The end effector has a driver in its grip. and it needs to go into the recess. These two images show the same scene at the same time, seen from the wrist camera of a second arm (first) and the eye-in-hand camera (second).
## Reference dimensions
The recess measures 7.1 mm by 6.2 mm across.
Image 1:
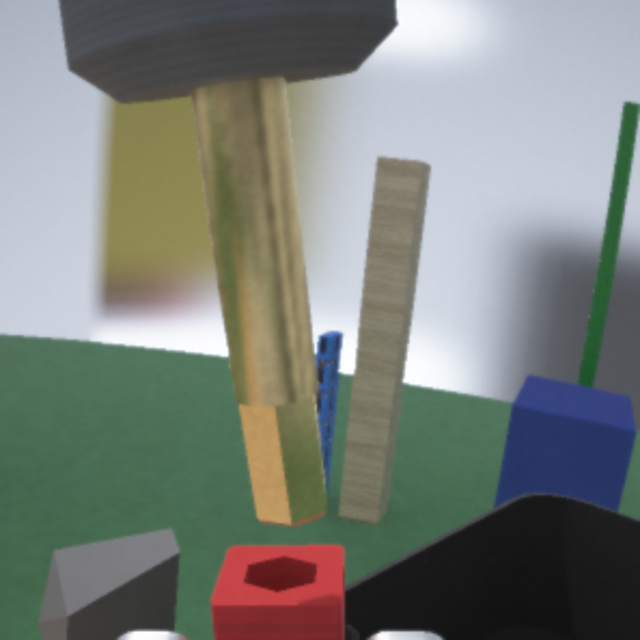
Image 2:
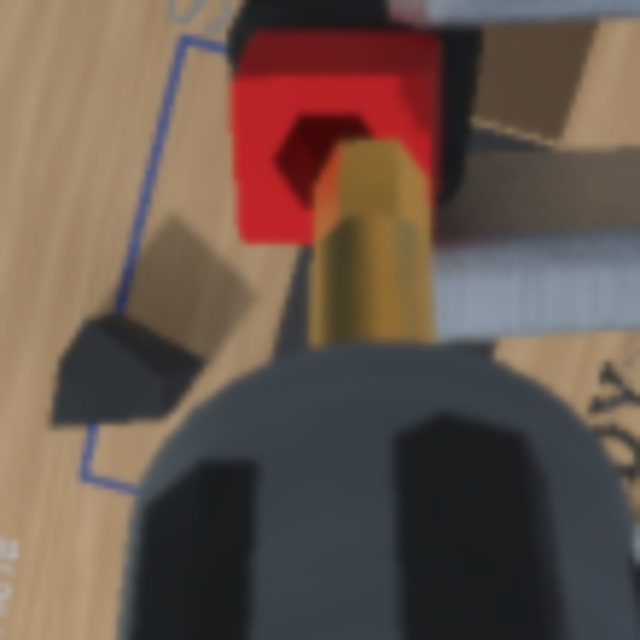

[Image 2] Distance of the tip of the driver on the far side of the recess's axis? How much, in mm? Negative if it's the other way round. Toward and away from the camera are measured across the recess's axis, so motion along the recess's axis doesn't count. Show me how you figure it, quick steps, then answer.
Image 2: leading end at [371, 180], recess at [331, 160]
Image 1: leading end at [293, 510], recess at [280, 573]
Let g be the gap along the axis, d the offset away from image 2's camera, and s the offset to the right in image 2
s ≈ 2.5 mm
In image 2 it looks 0.5 mm out along the axis: 0.38 g + 0.92 d - 0.02 s = 0.5
In image 1 it looks 4.9 mm out along the axis: 0.9 g + 0.16 d - 0.41 s = 4.9
Solving: g = 7.0 mm, d = -2.3 mm
=> -2.3

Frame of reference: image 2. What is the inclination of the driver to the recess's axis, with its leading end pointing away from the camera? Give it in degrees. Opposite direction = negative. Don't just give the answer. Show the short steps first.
If it were straight, the driver would be seen about 23° from end-on
It's seen about 27° from end-on
Its back end leans 27 - 23 = 4° further from the camera, so its leading end points nearer to the camera
=> -4

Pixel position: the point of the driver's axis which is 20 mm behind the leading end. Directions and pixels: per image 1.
[259, 260]

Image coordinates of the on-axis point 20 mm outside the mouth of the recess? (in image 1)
[271, 342]

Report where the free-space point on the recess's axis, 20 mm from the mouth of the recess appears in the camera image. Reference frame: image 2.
[290, 302]

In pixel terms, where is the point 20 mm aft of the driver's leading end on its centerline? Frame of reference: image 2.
[375, 364]

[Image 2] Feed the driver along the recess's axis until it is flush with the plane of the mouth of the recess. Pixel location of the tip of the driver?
[381, 136]

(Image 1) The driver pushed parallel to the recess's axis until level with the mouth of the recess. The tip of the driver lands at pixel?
[296, 589]

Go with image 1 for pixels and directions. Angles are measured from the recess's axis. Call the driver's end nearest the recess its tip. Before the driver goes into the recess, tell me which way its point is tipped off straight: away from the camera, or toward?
Away

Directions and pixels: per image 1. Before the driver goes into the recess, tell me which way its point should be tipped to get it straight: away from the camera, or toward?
Toward
